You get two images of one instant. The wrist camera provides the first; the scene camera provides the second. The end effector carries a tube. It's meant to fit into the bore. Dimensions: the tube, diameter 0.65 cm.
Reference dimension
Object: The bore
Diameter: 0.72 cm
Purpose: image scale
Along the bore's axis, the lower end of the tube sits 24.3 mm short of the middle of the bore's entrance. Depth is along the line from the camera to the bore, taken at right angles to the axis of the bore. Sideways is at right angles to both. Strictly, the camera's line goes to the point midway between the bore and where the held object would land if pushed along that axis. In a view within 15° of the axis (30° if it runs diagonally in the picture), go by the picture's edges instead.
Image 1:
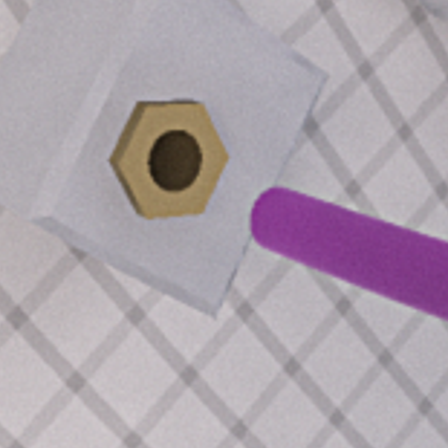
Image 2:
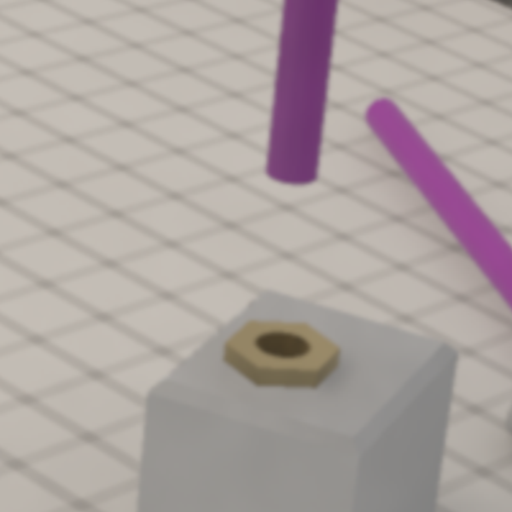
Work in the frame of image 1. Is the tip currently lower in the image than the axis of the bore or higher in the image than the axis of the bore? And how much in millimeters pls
1.9 mm lower
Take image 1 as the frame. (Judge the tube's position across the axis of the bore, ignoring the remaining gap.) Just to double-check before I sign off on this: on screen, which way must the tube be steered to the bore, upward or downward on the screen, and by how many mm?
Upward, 1.9 mm
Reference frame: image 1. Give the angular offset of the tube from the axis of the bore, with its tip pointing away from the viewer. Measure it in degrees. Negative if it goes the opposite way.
0
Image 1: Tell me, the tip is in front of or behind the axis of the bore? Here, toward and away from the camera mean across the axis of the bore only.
in front
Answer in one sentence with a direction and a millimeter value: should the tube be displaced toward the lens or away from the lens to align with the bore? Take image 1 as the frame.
It should be displaced 0.9 mm away from the lens.
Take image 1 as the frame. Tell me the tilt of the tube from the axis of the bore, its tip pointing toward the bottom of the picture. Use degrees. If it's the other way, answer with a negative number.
0
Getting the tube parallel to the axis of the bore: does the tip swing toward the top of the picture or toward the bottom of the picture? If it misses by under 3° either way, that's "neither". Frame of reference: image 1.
neither
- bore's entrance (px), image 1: (175, 161)
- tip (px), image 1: (276, 218)
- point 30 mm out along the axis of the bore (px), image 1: (321, 215)
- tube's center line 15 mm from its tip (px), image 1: (365, 252)
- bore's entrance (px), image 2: (283, 344)
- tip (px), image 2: (291, 174)
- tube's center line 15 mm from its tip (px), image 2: (304, 59)
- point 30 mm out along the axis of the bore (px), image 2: (307, 127)
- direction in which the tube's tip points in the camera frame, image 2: [-0.15, 0.86, 0.49]
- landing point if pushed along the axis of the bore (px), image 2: (271, 349)
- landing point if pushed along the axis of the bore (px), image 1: (163, 174)
